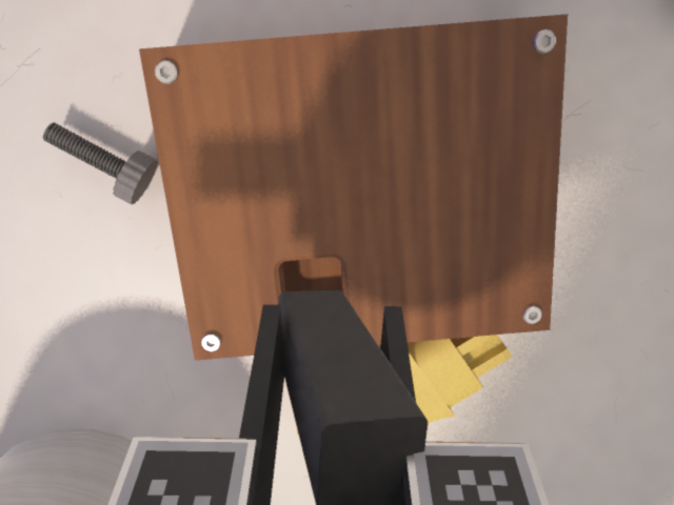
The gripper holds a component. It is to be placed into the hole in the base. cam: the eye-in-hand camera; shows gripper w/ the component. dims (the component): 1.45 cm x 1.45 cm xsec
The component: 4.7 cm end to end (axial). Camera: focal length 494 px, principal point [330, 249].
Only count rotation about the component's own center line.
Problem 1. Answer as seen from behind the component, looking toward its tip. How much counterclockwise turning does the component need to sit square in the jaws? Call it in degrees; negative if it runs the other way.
3

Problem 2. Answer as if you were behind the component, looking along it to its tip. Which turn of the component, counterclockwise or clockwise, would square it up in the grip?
counterclockwise
